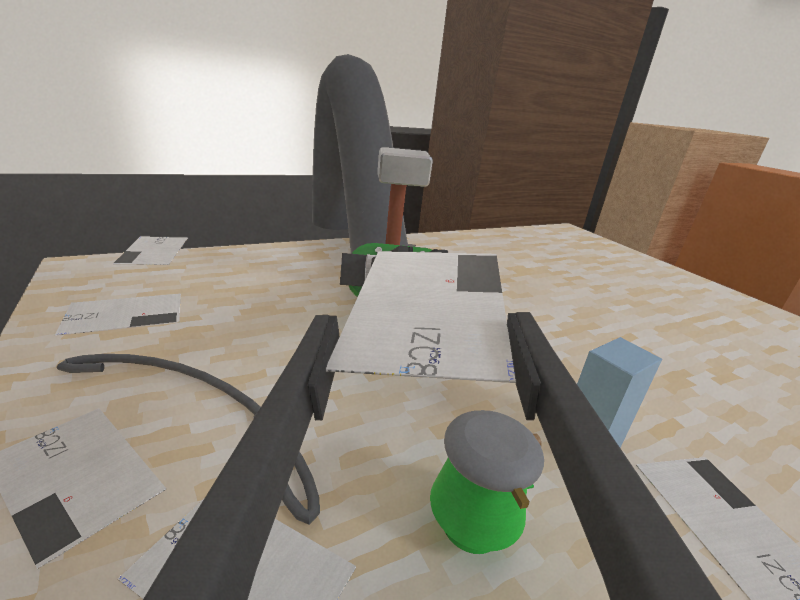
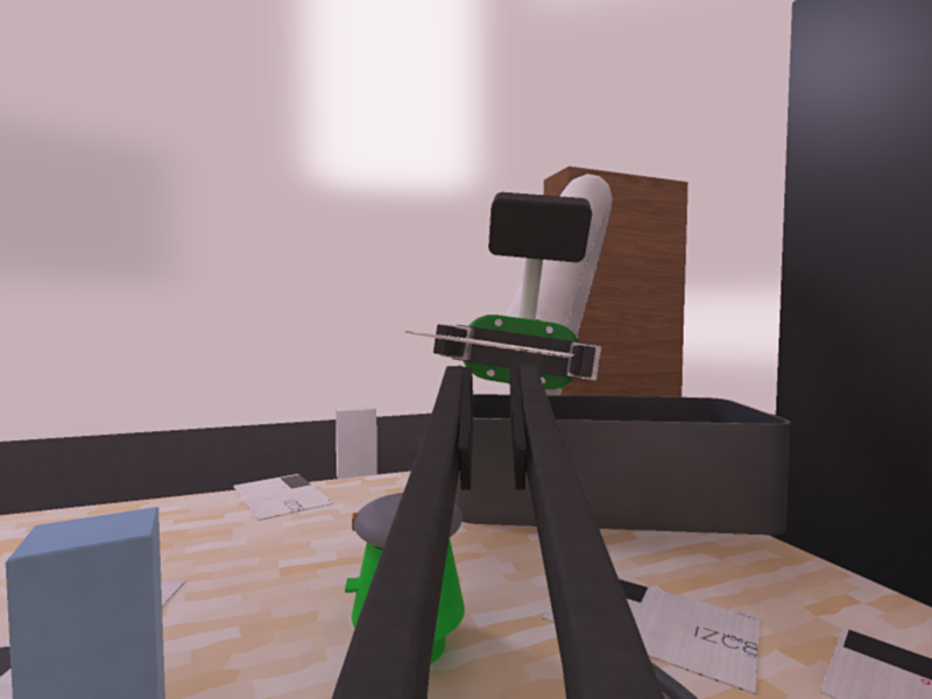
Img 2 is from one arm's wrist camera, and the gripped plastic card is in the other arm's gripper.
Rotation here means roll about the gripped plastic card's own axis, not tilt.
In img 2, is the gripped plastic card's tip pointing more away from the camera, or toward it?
Toward
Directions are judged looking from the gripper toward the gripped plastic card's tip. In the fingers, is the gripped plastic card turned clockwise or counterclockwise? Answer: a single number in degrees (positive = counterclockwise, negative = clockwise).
0
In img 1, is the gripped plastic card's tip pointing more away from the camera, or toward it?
Away
